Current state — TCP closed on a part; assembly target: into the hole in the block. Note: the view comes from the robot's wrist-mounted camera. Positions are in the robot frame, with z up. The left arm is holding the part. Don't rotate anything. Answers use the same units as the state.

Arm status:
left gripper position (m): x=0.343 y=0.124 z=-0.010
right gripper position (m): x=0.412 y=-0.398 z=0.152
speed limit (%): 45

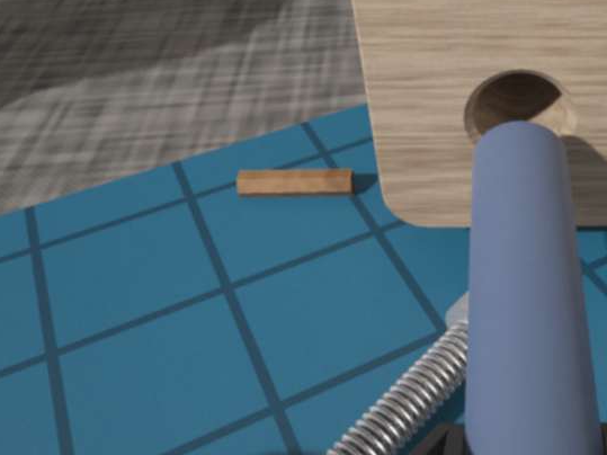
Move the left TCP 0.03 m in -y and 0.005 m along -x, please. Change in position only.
x=-0.005 y=-0.030 z=0.000
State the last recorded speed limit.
45%
